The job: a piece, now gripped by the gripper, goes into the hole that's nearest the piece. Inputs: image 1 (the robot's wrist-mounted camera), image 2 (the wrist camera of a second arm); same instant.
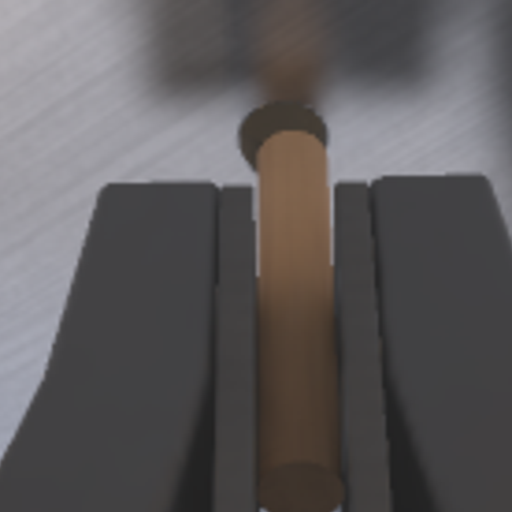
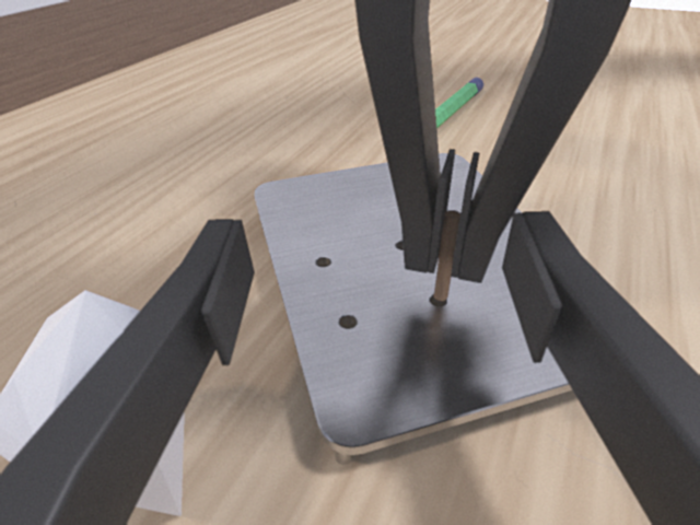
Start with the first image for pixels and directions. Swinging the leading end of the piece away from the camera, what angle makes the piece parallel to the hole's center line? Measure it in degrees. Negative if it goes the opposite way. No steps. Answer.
0
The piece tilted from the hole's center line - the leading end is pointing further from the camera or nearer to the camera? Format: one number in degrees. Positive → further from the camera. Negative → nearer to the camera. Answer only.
0
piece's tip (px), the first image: (292, 160)
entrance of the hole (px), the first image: (282, 141)
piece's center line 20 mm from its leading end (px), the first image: (297, 351)
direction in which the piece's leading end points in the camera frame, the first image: [0.03, -0.65, 0.76]
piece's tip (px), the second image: (440, 295)
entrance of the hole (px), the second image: (438, 300)
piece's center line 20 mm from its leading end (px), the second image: (448, 247)
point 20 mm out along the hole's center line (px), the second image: (444, 253)
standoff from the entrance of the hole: 2.3 mm
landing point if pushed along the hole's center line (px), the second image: (440, 300)
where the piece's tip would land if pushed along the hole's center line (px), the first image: (292, 141)
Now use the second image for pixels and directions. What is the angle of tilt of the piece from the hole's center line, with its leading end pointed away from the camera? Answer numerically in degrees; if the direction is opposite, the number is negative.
0
